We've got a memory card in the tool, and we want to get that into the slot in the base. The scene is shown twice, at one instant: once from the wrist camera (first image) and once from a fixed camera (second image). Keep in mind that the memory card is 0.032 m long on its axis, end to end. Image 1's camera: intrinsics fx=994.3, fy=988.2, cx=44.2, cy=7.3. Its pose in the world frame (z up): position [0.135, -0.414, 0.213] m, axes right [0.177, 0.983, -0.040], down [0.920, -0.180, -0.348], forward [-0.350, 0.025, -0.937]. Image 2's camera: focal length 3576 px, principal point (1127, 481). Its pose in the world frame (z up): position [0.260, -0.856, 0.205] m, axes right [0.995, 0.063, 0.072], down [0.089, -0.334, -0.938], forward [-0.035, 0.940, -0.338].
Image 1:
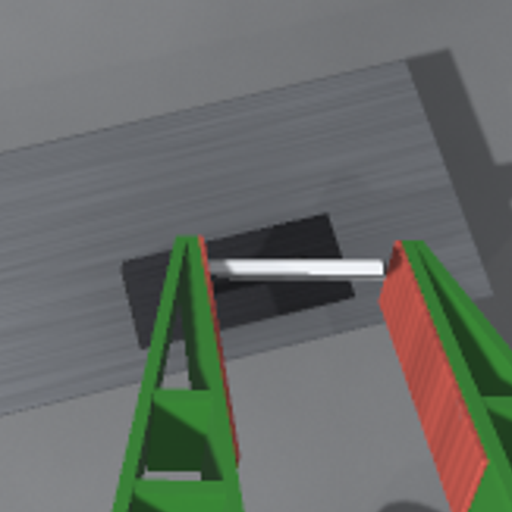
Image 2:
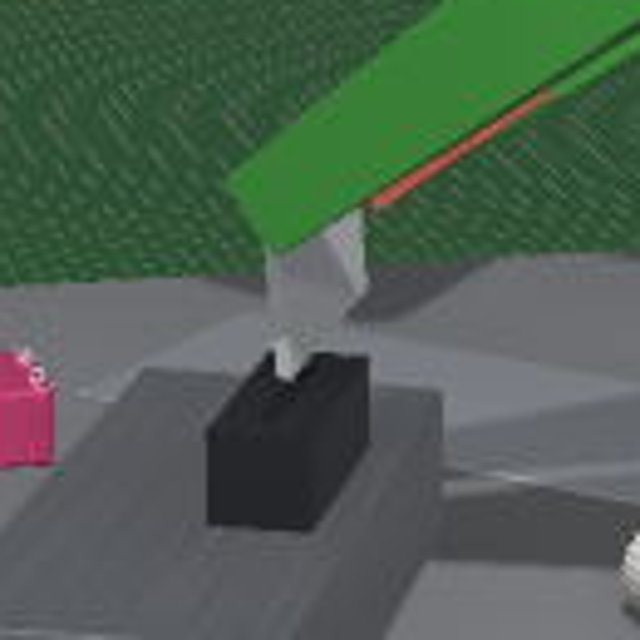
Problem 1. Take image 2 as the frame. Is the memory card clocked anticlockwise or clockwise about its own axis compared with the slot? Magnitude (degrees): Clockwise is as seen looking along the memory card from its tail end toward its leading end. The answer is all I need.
Clockwise, 14.2 degrees

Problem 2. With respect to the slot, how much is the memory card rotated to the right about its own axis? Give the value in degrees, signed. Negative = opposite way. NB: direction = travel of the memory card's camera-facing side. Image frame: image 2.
-14.2

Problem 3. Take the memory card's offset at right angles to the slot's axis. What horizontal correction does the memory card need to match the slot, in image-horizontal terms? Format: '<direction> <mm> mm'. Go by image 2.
left 4.5 mm

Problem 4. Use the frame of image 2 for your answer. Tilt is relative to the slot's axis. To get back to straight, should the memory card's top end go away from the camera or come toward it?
Away

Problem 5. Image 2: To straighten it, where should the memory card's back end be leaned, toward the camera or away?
It should be leaned away from the camera.

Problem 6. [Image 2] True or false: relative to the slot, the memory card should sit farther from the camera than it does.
False

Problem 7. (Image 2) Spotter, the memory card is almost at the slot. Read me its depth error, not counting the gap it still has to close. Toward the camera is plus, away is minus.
-10.2 mm
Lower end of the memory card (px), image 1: (310, 273)
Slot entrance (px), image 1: (238, 279)
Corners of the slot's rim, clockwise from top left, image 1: (165, 287), (305, 254), (310, 270), (169, 304)
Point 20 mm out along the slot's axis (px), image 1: (256, 267)
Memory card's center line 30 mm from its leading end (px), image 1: (292, 267)
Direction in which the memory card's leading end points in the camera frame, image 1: [0.33, 0.27, 0.91]
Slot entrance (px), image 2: (290, 391)
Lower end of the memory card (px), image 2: (322, 333)
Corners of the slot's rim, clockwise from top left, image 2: (301, 364), (320, 365), (279, 421), (259, 419)
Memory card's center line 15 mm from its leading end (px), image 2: (314, 245)
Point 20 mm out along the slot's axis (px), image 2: (289, 254)
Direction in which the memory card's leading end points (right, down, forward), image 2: [-0.06, 0.80, 0.60]
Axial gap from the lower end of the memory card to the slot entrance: 5.3 mm
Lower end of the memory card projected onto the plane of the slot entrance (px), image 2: (322, 368)
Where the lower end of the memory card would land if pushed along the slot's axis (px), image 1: (304, 276)

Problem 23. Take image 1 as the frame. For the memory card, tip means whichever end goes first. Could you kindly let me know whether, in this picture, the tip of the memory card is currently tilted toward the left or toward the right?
The tip is tilted toward the right.

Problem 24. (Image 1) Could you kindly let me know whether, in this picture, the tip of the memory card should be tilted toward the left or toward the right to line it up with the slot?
The tip should be tilted toward the left.
